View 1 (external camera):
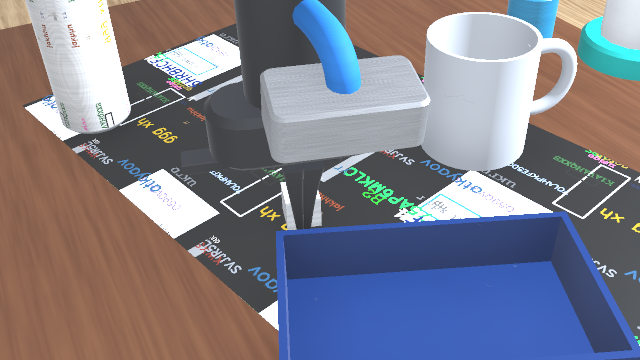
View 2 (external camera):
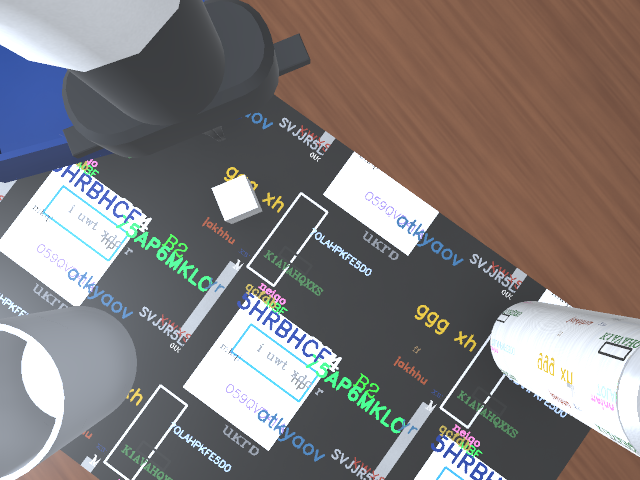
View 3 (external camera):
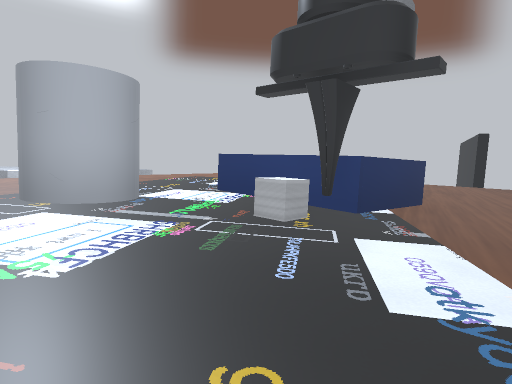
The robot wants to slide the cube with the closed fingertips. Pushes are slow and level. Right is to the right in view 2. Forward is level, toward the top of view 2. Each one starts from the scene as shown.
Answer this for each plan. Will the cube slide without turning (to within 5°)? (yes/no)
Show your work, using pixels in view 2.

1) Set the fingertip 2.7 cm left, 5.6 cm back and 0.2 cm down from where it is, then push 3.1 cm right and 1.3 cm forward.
Center of mass: (237, 200)
Path: (177, 225) to (227, 205)
The line of the push goes through the center of mass.
That leaves almost no lever to turn it.
Answer: yes

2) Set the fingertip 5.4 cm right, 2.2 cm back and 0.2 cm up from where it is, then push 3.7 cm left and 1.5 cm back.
Center of mass: (237, 200)
Path: (306, 171) to (247, 195)
The line of the push goes through the center of mass.
That leaves almost no lever to turn it.
Answer: yes
